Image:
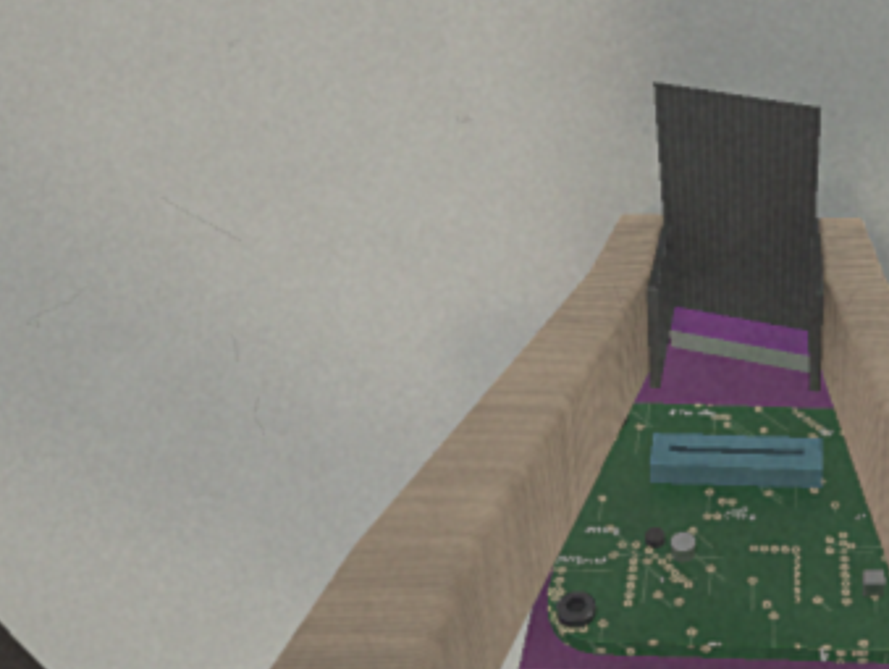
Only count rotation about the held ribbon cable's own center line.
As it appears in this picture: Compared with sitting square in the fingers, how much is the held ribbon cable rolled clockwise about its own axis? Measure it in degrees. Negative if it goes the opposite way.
+13
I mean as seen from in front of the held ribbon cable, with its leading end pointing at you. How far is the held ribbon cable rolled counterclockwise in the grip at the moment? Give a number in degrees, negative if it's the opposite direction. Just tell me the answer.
+13
